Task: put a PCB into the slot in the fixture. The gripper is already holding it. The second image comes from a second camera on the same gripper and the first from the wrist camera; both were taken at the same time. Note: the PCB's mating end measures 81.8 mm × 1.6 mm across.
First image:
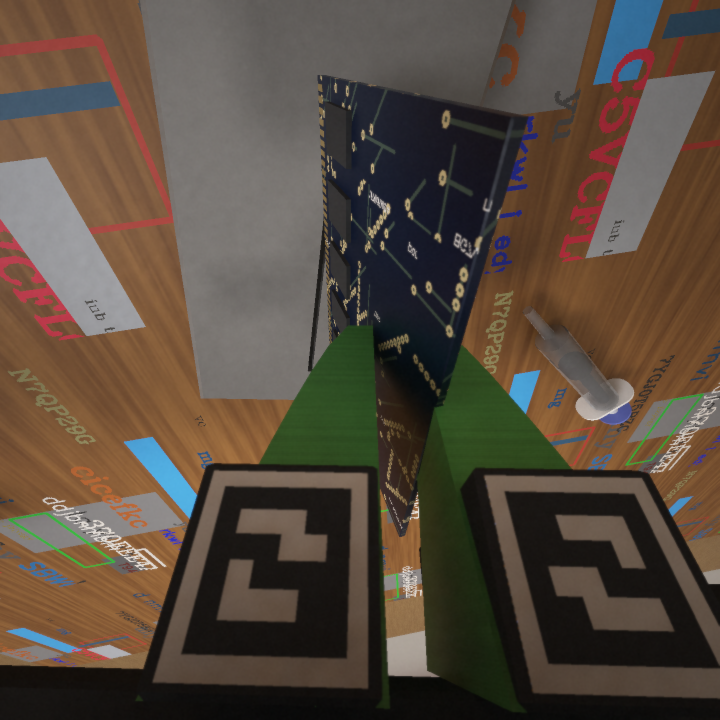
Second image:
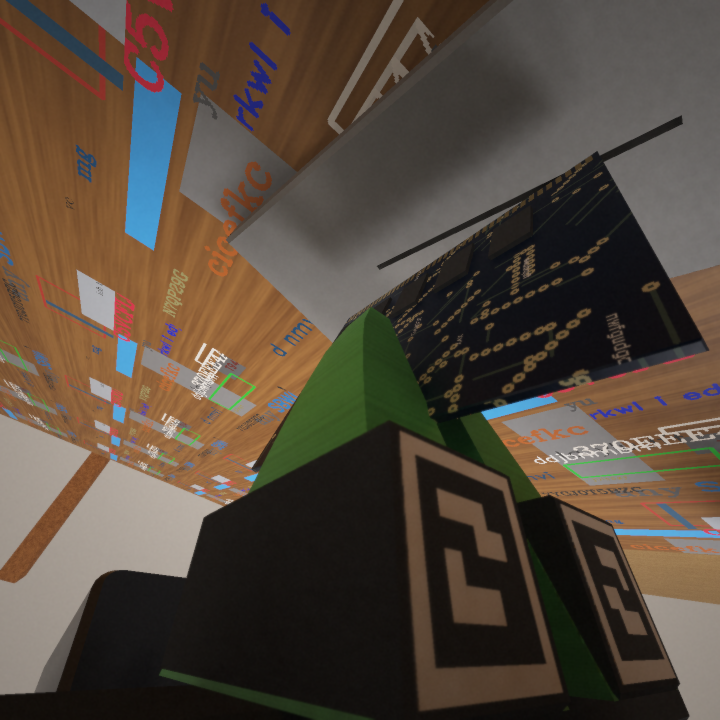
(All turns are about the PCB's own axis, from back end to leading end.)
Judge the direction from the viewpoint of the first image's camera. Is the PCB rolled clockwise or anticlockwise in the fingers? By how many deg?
clockwise, 1.2°

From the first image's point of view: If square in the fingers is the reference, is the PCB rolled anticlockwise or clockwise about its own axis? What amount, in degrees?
clockwise, 1.2°

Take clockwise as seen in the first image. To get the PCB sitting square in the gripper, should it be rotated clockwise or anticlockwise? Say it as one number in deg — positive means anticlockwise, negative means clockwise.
+1.2

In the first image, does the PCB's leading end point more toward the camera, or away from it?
away

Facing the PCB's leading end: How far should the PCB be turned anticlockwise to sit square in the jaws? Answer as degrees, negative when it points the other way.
-1.2
